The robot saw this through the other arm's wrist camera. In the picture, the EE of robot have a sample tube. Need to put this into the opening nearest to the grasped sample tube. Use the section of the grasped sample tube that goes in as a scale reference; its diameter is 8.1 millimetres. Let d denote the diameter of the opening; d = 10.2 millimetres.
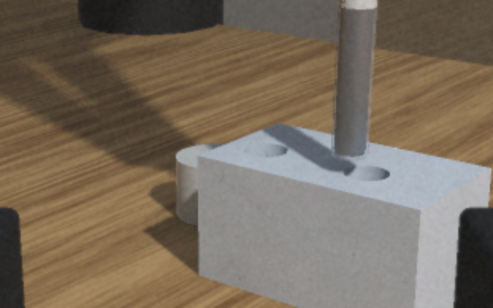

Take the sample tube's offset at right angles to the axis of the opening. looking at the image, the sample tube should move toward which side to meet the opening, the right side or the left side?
the right side
